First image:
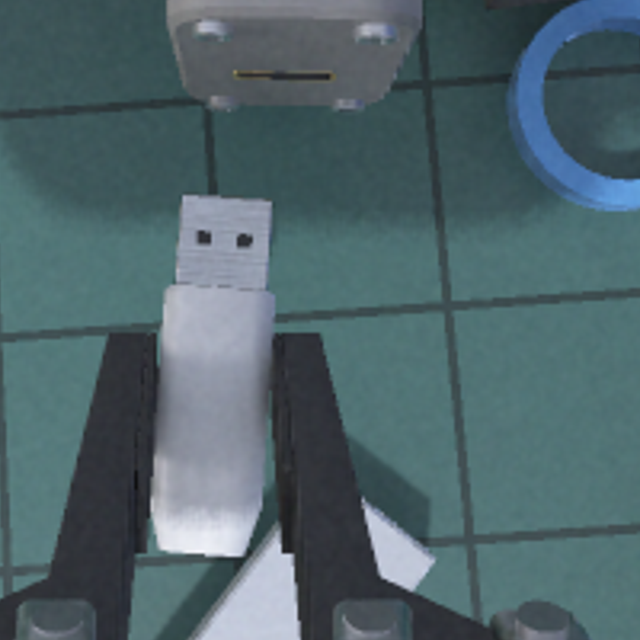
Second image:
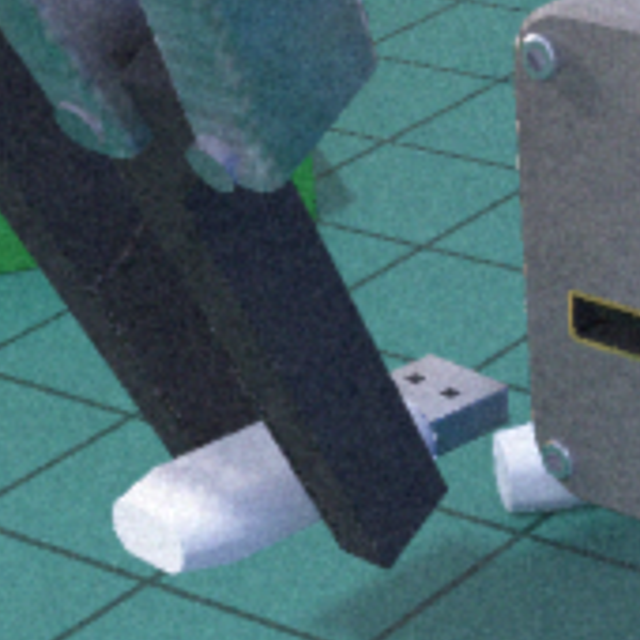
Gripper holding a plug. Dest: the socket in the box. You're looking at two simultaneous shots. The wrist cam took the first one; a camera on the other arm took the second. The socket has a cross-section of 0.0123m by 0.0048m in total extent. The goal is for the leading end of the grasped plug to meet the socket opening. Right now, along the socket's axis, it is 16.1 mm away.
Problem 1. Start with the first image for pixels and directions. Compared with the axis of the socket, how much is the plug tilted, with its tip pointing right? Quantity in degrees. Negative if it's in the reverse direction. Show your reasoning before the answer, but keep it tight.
Tip at (227,198)
30 mm back along its center line: (210,430)
If it were straight, that would be at (222,430)
The difference has a component of 11.6 px left
At about 7.78 px/mm, that's 11.6 / 7.78 = 1.5 mm
Its tail end leans asin(1.5 / 30) = 3° that way, so its tip points right
Answer: 3
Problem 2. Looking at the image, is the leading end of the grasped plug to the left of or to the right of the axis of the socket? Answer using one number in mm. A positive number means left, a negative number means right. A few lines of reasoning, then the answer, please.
Tip at (227,198), socket at (284,75)
Gap along the axis ≈ 16.1 mm
Pushed straight in, it lands at (230,78)
Its miss has a component of 54.2 px left
Scale that way ≈ 7.53 px/mm
Offset = 54.2 / 7.53 = 7.2 mm
Answer: 7.2
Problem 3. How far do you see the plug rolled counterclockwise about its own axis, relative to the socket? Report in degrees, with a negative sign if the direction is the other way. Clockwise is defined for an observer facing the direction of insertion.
-1
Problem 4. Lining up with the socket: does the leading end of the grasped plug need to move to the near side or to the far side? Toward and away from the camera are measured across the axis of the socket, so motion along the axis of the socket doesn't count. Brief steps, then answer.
The first image: tip at (227,198), socket at (284,75)
The second image: tip at (470,388), socket at (616,328)
Let g be the gap along the axis, d the offset away from the first image's camera, and s the offset to the right in the first image
s ≈ -7.2 mm
In the first image it looks 16.3 mm out along the axis: 0.98 g + 0.19 d = 16.3
In the second image it looks -2.0 mm across the axis (down is positive): 0.82 d + 0.58 s = -2.0
Solving: g = 16.1 mm, d = 2.7 mm
Answer: Near side
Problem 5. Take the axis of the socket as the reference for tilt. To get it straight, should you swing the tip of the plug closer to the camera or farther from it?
closer
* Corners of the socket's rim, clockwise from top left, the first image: (237,71), (332,73), (330,80), (237,78)
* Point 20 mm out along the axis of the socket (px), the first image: (281,227)
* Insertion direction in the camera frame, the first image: [0.02, -0.99, 0.16]
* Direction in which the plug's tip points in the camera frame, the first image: [0.07, -0.98, 0.19]
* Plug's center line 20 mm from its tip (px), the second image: (334,450)
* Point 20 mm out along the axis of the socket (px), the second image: (495,395)
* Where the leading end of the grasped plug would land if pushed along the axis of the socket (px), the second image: (566,335)
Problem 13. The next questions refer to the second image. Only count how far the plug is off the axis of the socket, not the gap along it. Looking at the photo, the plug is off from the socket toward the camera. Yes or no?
No
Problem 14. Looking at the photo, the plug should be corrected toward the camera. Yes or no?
Yes
